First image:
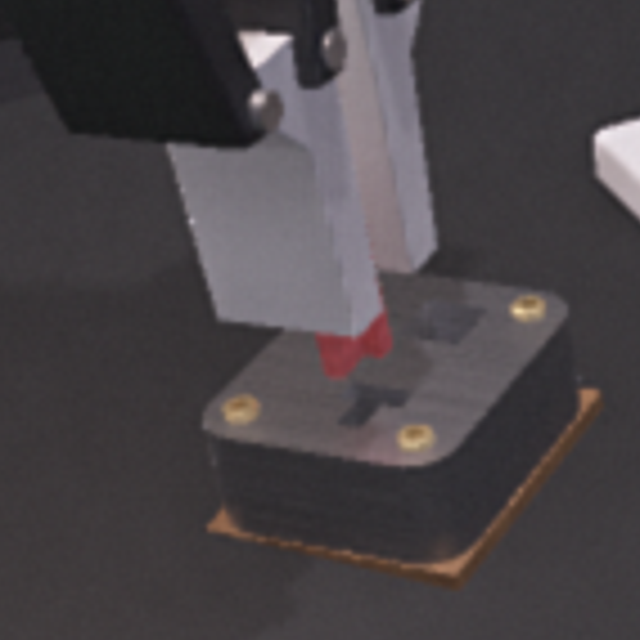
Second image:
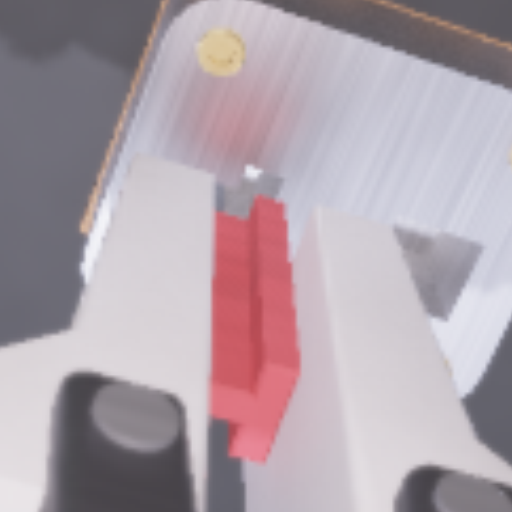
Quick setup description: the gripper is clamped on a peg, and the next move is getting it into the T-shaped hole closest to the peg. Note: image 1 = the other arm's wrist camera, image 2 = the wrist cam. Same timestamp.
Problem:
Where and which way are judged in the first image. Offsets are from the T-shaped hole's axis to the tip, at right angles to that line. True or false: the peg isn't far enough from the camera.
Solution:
False

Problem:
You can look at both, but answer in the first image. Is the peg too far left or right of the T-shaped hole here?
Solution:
left

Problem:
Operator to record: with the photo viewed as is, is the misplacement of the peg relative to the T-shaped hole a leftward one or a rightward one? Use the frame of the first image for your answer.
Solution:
Leftward
